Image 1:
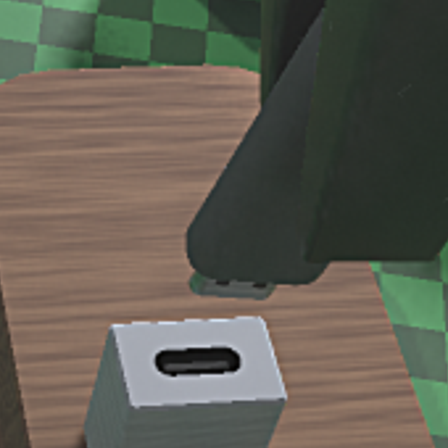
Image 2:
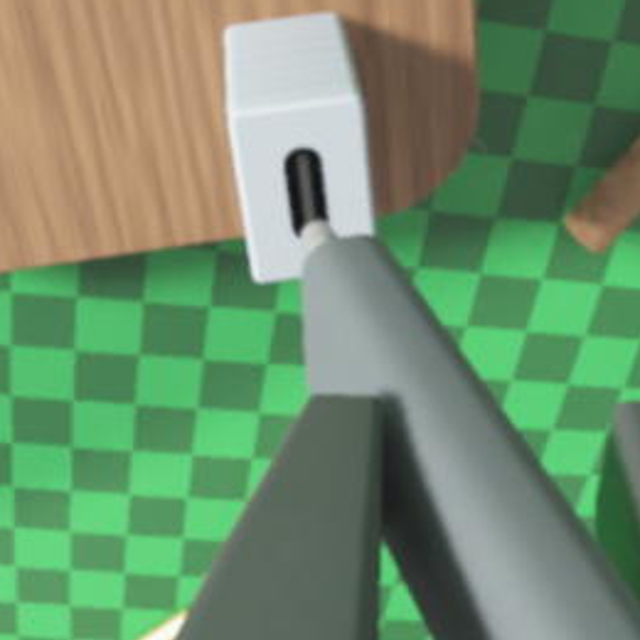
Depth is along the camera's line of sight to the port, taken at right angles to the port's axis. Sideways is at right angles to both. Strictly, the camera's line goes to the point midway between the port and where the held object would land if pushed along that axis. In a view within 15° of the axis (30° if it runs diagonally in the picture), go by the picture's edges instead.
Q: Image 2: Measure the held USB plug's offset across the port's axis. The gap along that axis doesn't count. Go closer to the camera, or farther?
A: Farther.

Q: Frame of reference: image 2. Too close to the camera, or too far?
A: Too close.

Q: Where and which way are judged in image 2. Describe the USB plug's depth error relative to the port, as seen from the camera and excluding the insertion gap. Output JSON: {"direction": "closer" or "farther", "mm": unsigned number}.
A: {"direction": "closer", "mm": 0.7}

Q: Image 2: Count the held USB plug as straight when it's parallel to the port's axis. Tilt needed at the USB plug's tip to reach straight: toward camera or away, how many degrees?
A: Toward, 3°

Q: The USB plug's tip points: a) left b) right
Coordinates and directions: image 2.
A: a

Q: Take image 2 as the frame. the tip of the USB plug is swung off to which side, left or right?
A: left

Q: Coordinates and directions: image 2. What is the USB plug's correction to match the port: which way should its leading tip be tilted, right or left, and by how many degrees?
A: Right, 11 degrees

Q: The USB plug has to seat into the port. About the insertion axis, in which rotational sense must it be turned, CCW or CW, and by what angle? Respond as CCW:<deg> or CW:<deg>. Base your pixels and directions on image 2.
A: CCW:5
